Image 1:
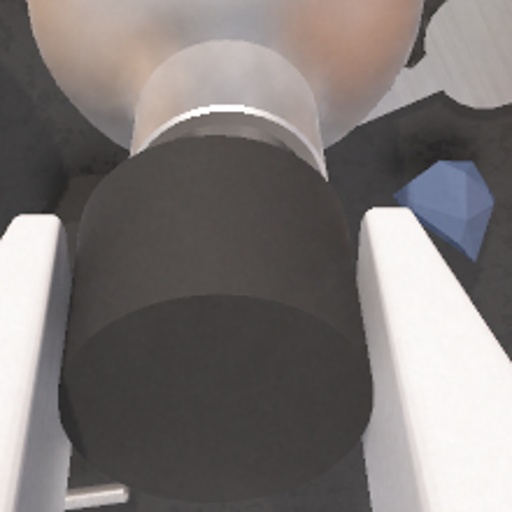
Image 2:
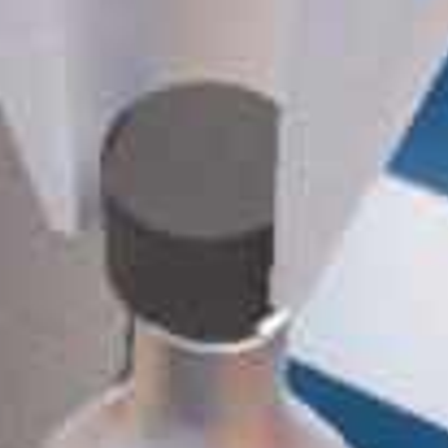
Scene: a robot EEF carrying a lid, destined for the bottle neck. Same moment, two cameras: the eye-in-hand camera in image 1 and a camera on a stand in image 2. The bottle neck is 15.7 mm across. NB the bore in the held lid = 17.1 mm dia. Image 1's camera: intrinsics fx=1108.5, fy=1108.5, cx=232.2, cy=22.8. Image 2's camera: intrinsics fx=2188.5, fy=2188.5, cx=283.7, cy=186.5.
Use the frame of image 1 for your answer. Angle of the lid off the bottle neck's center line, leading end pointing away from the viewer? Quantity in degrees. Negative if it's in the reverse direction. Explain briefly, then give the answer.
If it were straight, the lid would be seen about 36° from end-on
It's seen about 44° from end-on
Its tail end leans 44 - 36 = 8° away from the viewer, so its leading end points toward the viewer
Answer: -8
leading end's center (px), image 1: (213, 237)
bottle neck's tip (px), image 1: (227, 196)
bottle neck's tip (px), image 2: (214, 292)
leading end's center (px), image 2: (205, 259)
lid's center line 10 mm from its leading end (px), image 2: (206, 192)
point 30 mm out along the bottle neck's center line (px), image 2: (231, 55)
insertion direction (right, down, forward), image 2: [-0.07, 0.75, 0.66]
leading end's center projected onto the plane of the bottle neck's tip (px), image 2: (202, 292)
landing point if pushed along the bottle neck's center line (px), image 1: (214, 202)

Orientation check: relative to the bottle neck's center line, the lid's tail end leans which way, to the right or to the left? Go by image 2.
left

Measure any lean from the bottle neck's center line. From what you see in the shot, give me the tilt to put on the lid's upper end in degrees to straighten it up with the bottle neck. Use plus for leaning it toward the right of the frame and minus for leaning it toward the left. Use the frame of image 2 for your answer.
2°
